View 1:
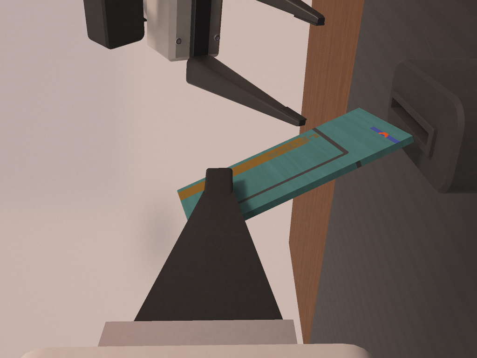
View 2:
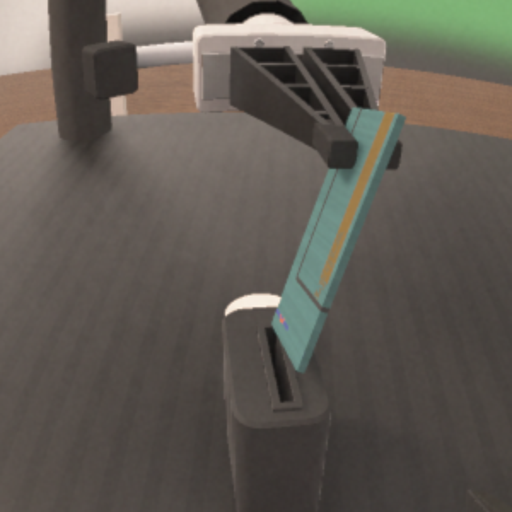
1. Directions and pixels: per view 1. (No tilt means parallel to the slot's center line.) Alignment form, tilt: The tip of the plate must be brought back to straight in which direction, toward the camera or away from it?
The tip must be brought back 7° toward the camera.
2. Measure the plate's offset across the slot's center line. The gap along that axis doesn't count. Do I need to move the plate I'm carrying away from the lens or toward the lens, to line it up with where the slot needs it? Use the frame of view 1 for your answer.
I need to move it toward the lens.
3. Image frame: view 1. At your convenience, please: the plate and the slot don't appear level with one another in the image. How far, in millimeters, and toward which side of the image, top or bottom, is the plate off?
Toward the bottom, 1.4 mm
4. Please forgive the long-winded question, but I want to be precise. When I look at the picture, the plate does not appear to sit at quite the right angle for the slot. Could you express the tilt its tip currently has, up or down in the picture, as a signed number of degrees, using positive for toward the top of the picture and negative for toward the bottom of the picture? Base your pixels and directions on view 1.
+23°
